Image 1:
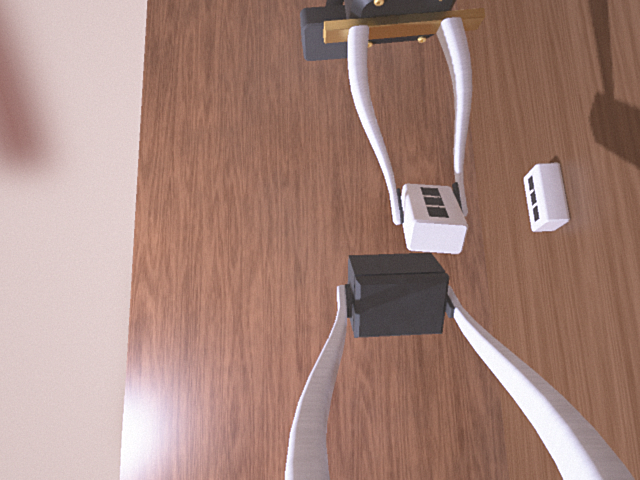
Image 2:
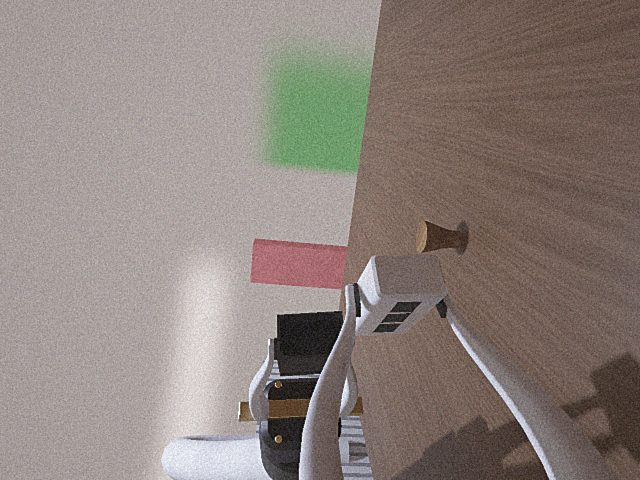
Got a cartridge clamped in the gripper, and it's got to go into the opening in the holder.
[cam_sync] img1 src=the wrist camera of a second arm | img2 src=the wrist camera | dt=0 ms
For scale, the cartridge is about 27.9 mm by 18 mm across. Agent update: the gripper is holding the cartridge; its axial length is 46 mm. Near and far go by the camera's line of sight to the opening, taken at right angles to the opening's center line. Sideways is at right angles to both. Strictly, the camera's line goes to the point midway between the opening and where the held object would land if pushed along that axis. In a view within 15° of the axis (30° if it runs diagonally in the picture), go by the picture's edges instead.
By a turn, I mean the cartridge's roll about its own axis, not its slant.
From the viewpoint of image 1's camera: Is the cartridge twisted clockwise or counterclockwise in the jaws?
clockwise

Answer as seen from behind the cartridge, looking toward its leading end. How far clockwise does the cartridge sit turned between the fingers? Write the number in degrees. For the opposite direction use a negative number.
-6
